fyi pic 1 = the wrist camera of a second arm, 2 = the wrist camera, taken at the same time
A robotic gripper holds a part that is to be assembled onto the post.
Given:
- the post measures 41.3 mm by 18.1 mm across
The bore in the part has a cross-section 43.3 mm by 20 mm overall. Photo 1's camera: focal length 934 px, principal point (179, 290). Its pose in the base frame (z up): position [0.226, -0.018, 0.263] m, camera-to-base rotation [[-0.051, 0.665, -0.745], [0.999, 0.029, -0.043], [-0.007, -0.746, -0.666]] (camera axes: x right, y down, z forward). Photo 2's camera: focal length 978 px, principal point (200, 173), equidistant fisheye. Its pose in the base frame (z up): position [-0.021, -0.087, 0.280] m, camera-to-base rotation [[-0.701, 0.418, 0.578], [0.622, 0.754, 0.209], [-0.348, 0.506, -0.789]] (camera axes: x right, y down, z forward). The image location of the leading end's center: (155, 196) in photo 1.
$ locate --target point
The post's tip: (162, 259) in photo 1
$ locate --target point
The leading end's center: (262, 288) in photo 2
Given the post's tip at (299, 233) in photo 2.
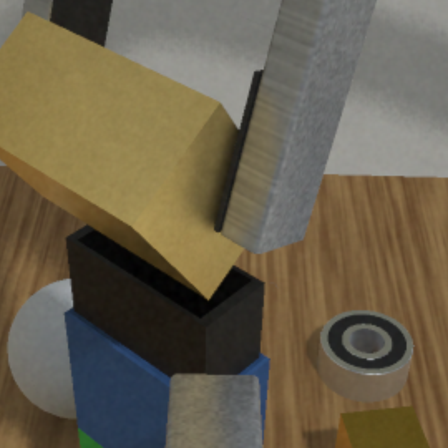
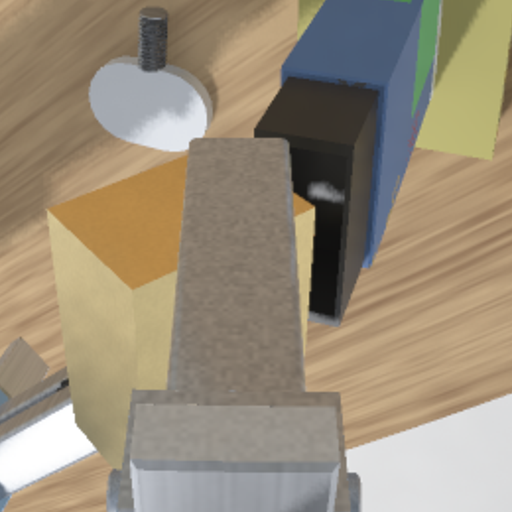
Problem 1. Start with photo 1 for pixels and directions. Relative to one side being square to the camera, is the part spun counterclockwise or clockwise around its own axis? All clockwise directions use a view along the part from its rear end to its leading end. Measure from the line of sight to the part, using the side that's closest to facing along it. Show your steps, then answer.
Across its leading end, its midline runs from (120, 245) to (190, 147)
Square to the camera, that would run from (111, 237) to (199, 154)
So it's rolled about 14° counterclockwise
Answer: Counterclockwise
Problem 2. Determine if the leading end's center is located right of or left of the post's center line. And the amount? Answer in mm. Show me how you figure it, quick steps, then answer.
Leading end at (155, 196), post at (162, 259)
Gap along the axis ≈ 17.5 mm
Pushed straight on, it lands at (157, 263)
Its miss has a component of 4.9 px left
Scale that way ≈ 4.74 px/mm
Offset = 4.9 / 4.74 = 1.0 mm
Answer: Left, 1.0 mm
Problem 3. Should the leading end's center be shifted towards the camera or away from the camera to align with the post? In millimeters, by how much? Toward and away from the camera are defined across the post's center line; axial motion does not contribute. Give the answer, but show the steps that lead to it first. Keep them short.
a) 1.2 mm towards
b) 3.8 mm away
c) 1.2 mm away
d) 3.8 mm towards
Photo 1: leading end at (155, 196), post at (162, 259)
Photo 2: leading end at (262, 288), post at (299, 233)
Let g be the gap along the axis, d the offset away from photo 1's camera, and s the offset to the right in photo 1
s ≈ -1.0 mm
In photo 1 it looks 12.6 mm out along the axis: 0.77 g + 0.64 d = 12.6
In photo 2 it looks 11.3 mm out along the axis: 0.62 g - 0.71 d + 0.35 s = 11.3
Solving: g = 17.4 mm, d = -1.2 mm
Answer: c
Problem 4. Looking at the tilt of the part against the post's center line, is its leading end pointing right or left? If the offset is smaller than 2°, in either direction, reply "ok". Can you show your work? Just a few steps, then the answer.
Leading end at (155, 196)
30 mm back along its center line: (83, 118)
If it were straight, that would be at (151, 58)
The difference has a component of 68.4 px left
At about 5.76 px/mm, that's 68.4 / 5.76 = 11.9 mm
Its rear end leans asin(11.9 / 30) = 23° that way, so its leading end points right
Answer: Right
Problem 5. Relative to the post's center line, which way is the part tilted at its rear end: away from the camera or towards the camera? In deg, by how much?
Towards, 25°
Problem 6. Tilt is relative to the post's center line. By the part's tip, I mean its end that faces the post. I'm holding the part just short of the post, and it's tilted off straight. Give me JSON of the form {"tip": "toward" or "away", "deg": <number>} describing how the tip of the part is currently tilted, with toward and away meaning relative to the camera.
{"tip": "away", "deg": 25}
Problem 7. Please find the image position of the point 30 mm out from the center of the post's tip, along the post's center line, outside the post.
(159, 138)
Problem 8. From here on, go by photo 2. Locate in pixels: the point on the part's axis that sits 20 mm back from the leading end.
(166, 335)
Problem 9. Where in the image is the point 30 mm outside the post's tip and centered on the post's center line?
(248, 336)
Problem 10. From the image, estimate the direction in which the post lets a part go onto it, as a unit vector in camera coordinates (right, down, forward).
[0.35, -0.51, 0.79]
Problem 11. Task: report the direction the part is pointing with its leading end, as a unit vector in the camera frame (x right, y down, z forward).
[0.81, -0.32, 0.49]
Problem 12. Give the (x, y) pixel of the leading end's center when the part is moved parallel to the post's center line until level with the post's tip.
(290, 232)
